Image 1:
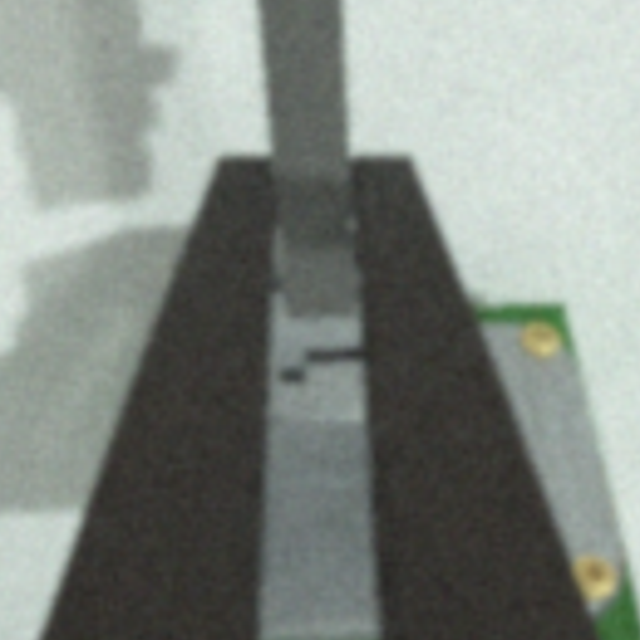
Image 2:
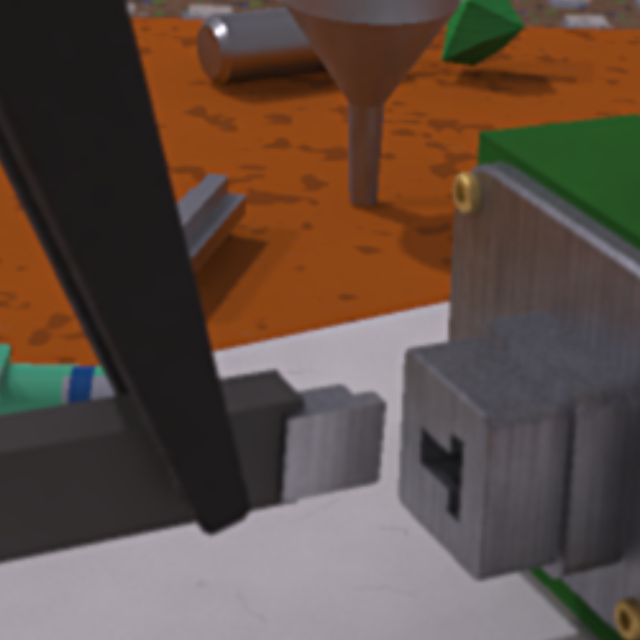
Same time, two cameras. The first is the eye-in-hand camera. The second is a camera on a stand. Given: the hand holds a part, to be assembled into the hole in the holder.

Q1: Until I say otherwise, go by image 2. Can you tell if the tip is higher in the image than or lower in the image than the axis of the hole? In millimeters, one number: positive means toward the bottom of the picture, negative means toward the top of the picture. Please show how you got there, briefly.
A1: Tip at (362, 421), hole at (440, 463)
Gap along the axis ≈ 11.8 mm
Pushed straight in, it lands at (443, 406)
Its miss has a component of 56.0 px toward the top of the picture
Scale that way ≈ 7.5 px/mm
Offset = 56.0 / 7.5 = 7.5 mm
Answer: -7.5
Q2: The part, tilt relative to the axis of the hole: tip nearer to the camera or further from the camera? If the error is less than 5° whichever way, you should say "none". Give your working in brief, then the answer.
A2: If it were straight, the part would be seen about 67° from end-on
It's seen about 64° from end-on
Its rear end leans 67 - 64 = 3° nearer to the camera, so its tip points further from the camera
Answer: none
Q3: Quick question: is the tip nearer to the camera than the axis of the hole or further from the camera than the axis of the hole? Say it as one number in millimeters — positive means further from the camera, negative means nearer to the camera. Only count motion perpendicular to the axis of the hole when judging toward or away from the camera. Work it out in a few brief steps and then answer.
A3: Image 2: tip at (362, 421), hole at (440, 463)
Image 1: tip at (324, 333), hole at (321, 348)
Let g be the gap along the axis, d the offset away from image 2's camera, and s the offset downward in image 2
s ≈ -7.5 mm
In image 2 it looks 8.8 mm out along the axis: 0.91 g + 0.42 d + 0.01 s = 8.8
In image 1 it looks 0.4 mm across the axis (right is positive): 0.84 d - 0.55 s = 0.4
Solving: g = 11.8 mm, d = -4.4 mm
Answer: -4.4
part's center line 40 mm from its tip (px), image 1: (308, 85)
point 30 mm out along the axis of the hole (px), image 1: (320, 179)
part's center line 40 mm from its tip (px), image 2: (63, 477)
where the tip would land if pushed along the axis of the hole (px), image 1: (324, 396)
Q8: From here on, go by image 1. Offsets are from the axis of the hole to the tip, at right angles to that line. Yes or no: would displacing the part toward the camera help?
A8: No
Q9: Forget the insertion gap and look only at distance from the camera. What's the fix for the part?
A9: Move it away from the camera.
